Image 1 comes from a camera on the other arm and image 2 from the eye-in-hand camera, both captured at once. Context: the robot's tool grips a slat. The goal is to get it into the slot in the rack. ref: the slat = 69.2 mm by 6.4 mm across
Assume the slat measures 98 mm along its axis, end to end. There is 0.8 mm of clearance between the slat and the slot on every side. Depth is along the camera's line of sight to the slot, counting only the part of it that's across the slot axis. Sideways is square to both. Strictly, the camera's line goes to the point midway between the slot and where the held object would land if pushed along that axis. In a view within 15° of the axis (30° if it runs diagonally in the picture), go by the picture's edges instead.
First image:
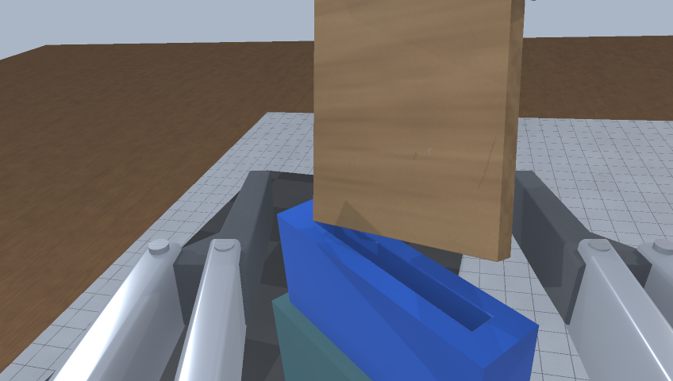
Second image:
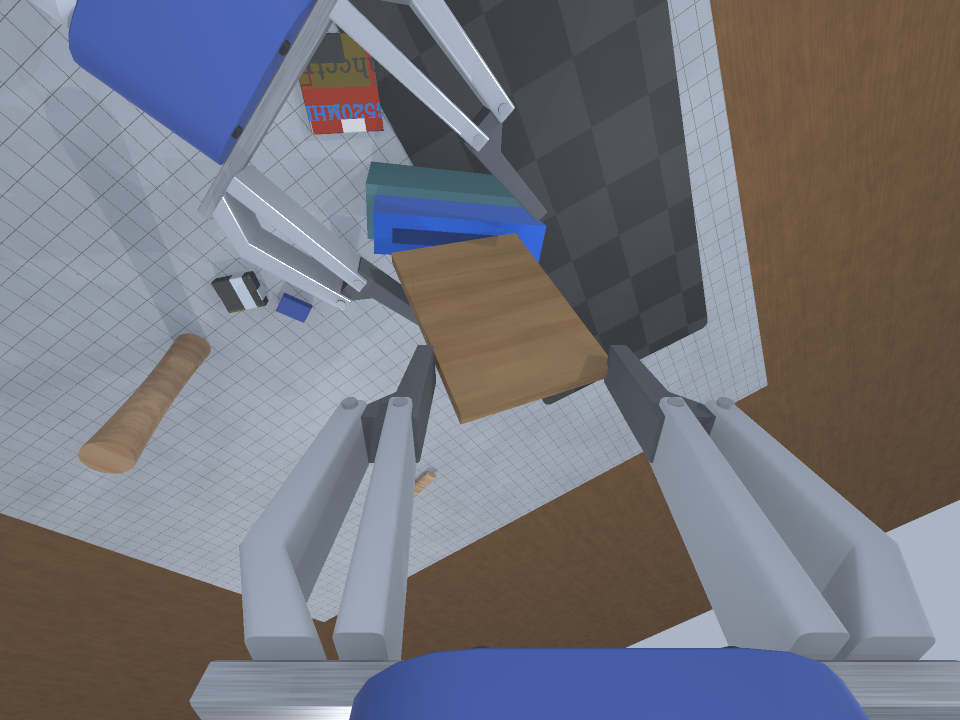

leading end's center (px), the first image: (396, 236)
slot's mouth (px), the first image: (390, 261)
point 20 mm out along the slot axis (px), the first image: (388, 206)
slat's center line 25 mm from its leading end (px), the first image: (398, 152)
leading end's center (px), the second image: (456, 247)
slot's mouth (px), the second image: (458, 240)
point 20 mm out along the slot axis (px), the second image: (464, 252)
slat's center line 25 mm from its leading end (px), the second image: (474, 277)
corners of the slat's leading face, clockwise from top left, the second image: (391, 252), (515, 232), (513, 242), (392, 263)
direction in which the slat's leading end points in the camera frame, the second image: [-0.38, -0.75, 0.54]
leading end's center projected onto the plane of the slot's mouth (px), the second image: (453, 241)
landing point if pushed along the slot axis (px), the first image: (396, 264)

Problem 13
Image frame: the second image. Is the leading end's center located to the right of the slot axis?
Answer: no

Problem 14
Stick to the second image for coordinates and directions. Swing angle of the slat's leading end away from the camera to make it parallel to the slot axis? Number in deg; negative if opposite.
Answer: 22

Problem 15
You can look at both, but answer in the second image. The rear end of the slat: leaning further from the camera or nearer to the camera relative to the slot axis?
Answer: further

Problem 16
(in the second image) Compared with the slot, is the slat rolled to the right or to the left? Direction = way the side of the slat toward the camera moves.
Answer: left

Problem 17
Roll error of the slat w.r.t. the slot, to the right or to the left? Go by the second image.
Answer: left
